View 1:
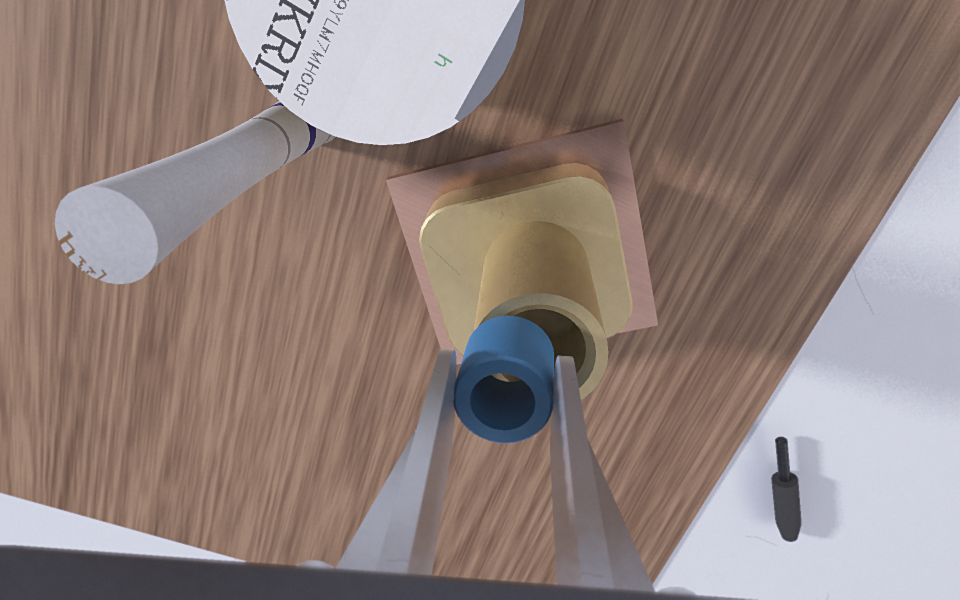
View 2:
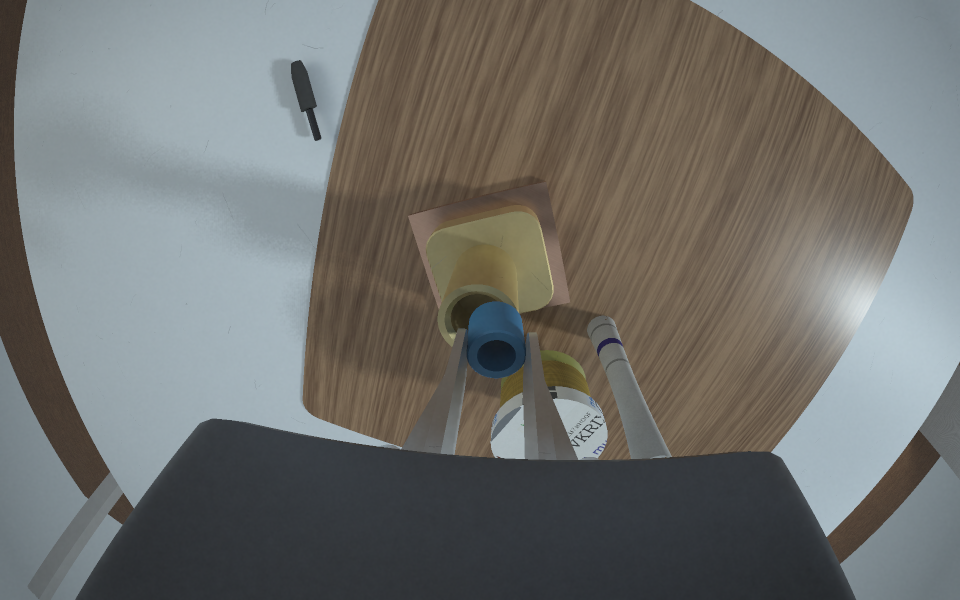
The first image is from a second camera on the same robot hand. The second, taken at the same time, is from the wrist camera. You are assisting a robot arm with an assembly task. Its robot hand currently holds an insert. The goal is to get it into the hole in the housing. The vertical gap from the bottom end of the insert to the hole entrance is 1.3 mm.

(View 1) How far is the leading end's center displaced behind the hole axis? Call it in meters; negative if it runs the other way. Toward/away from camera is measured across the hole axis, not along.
0.000
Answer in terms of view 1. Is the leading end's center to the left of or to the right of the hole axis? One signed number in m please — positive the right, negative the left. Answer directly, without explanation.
-0.006
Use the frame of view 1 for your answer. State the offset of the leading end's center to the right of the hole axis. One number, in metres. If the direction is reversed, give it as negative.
-0.006
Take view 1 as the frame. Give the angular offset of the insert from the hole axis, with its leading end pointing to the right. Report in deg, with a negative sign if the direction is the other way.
3
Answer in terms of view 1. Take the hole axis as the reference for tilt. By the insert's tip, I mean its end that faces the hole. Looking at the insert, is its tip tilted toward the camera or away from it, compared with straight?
away
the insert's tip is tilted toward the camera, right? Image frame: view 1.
no
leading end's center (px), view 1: (509, 356)
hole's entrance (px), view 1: (539, 355)
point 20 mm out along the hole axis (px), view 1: (540, 407)
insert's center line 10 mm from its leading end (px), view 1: (506, 378)
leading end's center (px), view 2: (495, 325)
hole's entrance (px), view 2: (478, 322)
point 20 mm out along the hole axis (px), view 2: (473, 351)
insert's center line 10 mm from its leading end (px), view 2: (496, 340)
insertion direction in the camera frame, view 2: [0.06, -0.42, 0.90]
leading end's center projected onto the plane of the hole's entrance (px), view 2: (495, 323)
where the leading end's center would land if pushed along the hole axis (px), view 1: (509, 353)
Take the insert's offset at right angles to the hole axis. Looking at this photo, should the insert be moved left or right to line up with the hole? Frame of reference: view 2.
It should be moved left.
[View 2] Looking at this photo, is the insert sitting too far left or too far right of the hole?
It's sitting too far right.
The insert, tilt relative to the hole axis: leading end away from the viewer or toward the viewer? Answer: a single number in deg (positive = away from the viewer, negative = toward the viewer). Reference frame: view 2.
-3
